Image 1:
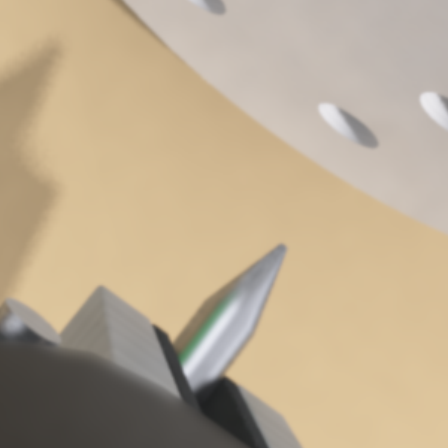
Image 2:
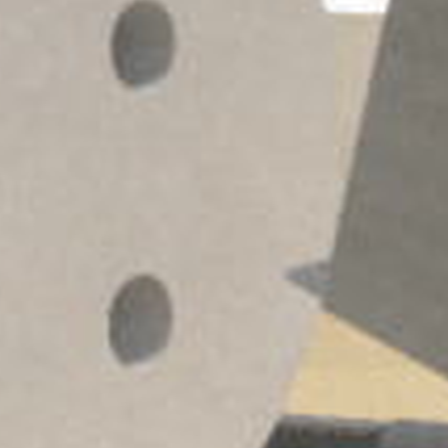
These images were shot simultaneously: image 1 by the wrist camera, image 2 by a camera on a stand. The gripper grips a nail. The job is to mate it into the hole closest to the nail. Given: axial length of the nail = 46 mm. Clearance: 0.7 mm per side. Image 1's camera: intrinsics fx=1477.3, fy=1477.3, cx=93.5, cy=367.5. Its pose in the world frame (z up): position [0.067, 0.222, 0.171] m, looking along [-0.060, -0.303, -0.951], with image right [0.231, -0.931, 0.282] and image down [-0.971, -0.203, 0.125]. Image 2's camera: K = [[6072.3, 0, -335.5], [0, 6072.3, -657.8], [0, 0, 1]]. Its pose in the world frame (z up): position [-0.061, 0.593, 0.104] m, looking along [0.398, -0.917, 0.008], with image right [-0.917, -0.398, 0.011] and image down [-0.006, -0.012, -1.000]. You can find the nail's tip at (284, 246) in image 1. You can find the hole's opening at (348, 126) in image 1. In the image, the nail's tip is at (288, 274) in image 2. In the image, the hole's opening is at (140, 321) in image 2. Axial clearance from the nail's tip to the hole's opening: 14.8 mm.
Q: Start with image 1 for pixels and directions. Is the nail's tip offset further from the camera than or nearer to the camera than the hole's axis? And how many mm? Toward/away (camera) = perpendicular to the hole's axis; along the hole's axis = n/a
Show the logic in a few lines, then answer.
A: Image 1: leading end at (284, 246), hole at (348, 126)
Image 2: leading end at (288, 274), hole at (140, 321)
Let g be the gap along the axis, d the offset away from image 1's camera, and s the offset to the right in image 1
s ≈ 1.8 mm
In image 1 it looks 12.7 mm out along the axis: 0.96 g + 0.29 d = 12.7
In image 2 it looks -5.1 mm across the axis (down is positive): 0.85 d - 0.53 s = -5.1
Solving: g = 14.7 mm, d = -4.9 mm
Answer: Nearer, 4.9 mm
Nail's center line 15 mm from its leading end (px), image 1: (190, 369)
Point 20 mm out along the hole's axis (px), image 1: (232, 285)
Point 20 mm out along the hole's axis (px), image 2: (342, 354)
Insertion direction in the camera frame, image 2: [-0.68, 0.00, 0.73]
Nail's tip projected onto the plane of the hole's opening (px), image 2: (140, 251)
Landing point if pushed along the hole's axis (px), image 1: (372, 124)
